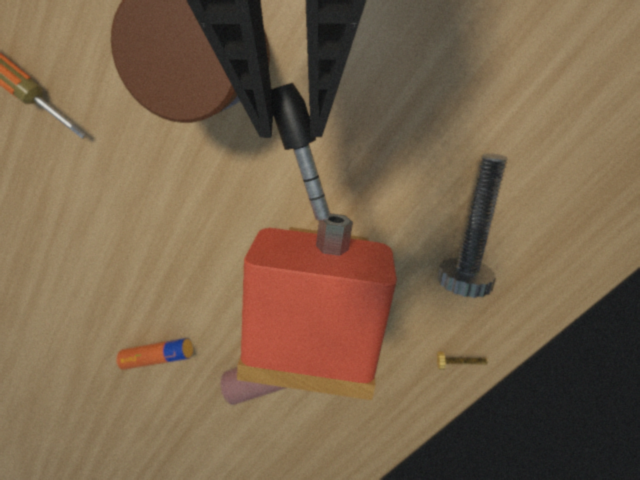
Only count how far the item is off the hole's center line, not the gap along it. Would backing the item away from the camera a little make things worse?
No
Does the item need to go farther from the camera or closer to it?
Farther from the camera, by 7 mm.
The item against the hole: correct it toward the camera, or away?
away
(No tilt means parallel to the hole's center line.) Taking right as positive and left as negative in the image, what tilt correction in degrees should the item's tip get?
-23°
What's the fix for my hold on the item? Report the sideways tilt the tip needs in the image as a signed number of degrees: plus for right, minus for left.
-23°
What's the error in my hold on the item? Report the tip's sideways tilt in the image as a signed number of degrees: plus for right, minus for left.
23°
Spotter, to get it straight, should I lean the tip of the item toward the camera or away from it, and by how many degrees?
Away from the camera, 4°
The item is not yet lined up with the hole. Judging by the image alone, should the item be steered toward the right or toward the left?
Toward the right
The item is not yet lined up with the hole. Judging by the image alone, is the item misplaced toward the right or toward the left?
Toward the left
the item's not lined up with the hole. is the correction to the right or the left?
to the right
